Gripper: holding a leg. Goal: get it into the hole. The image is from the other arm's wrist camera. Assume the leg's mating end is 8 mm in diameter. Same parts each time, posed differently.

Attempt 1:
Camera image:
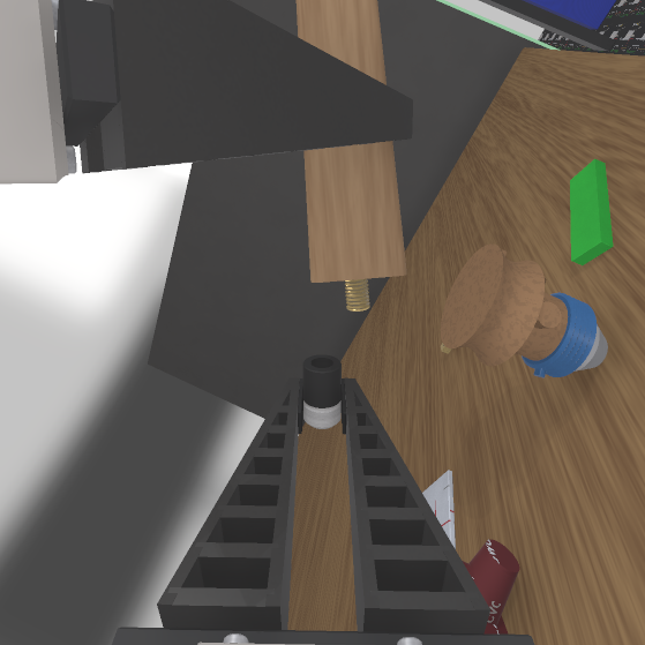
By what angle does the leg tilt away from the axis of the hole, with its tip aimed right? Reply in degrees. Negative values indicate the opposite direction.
5
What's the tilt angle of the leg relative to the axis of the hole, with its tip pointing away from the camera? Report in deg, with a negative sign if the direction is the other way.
-1
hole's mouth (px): (322, 362)

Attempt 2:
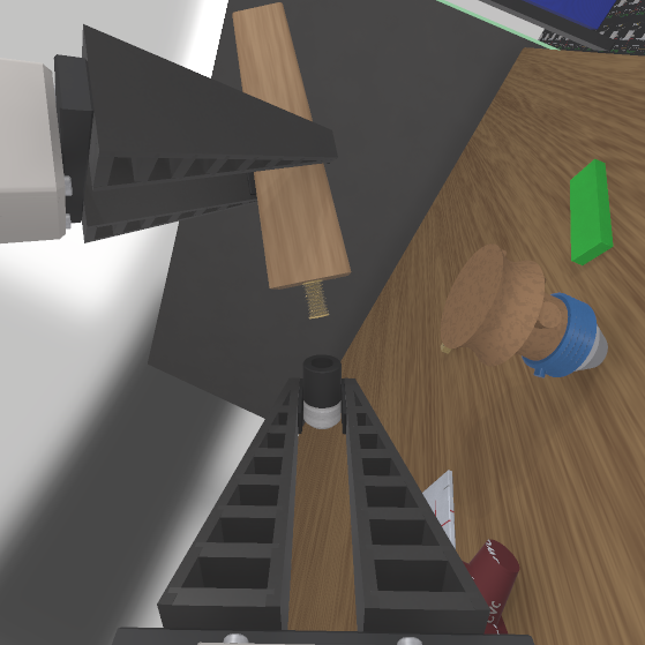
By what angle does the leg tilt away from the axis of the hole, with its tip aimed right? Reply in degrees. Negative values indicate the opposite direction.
11
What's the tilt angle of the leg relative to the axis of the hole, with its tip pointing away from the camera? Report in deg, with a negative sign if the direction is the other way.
-17
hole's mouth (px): (322, 362)

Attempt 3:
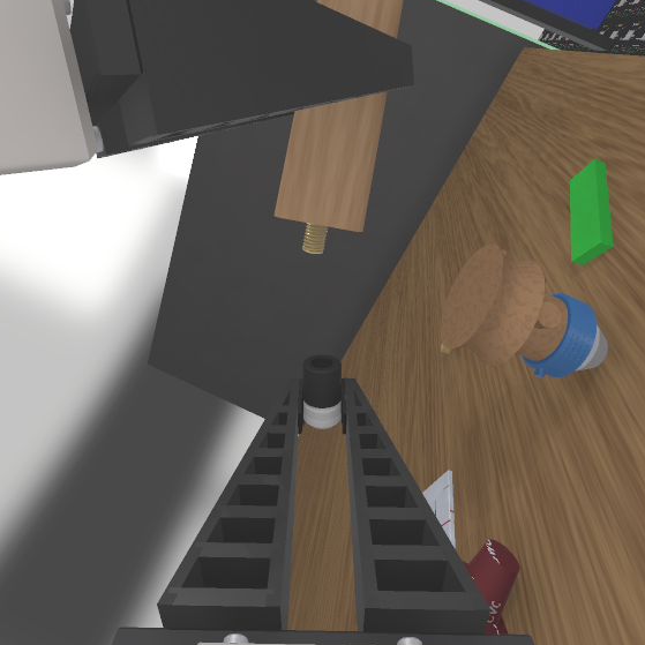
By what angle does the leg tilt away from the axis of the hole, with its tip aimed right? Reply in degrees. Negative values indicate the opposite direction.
-10
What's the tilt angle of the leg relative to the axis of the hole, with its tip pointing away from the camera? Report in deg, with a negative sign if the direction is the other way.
8
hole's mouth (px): (322, 362)

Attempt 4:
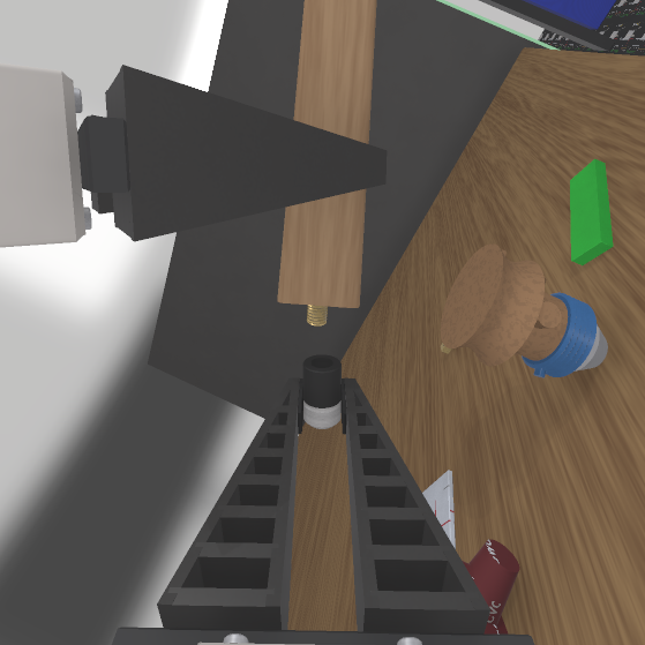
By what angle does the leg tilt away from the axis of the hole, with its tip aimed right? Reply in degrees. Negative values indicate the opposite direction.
-4
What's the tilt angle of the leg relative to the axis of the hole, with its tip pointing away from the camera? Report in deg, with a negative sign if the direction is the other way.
6
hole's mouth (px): (322, 362)

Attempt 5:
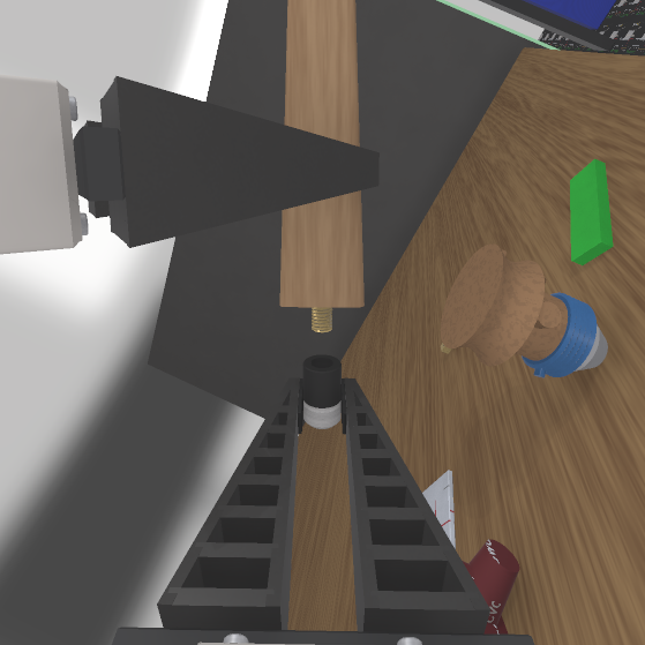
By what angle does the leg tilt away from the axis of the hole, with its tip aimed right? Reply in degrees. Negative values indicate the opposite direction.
0
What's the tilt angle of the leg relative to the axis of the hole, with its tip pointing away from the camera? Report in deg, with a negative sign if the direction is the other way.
0
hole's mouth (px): (322, 362)

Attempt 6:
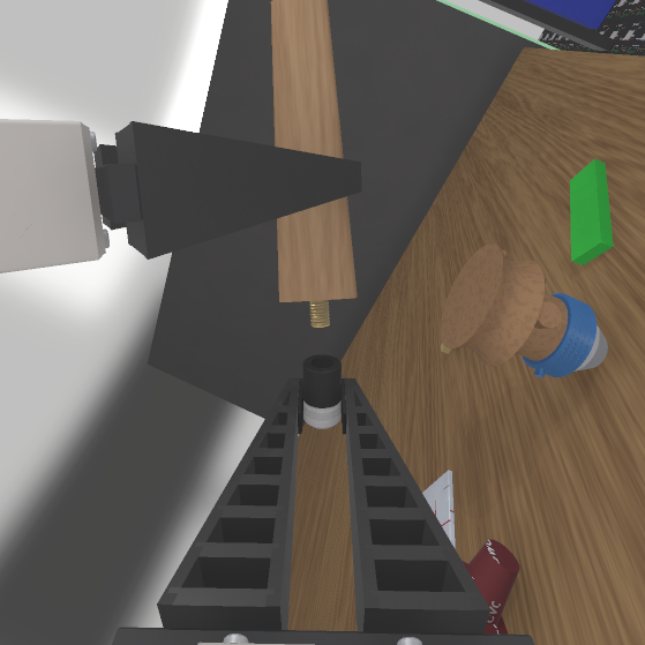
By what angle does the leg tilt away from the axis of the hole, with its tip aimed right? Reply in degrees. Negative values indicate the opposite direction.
4
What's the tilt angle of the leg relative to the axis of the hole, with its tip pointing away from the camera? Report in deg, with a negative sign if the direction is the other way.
-5
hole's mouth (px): (322, 362)

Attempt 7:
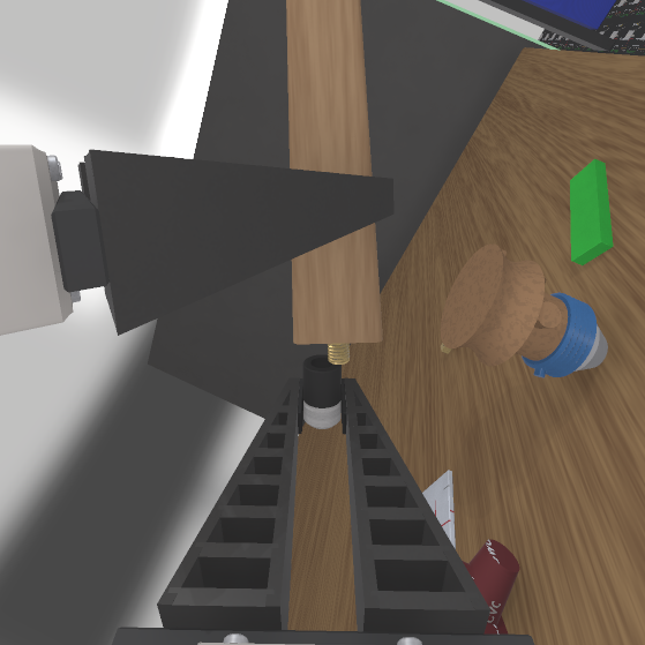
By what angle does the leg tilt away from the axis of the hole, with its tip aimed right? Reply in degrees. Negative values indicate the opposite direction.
3
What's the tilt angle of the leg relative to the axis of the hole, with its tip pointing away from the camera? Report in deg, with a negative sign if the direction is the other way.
2
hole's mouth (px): (322, 362)

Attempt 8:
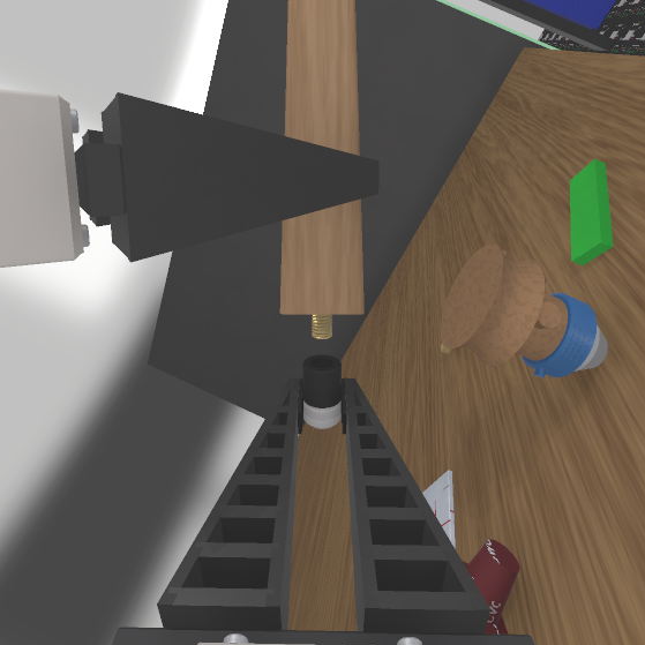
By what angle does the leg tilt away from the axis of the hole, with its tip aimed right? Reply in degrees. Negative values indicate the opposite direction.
0
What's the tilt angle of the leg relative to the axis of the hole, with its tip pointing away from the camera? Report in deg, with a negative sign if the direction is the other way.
0
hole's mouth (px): (322, 362)
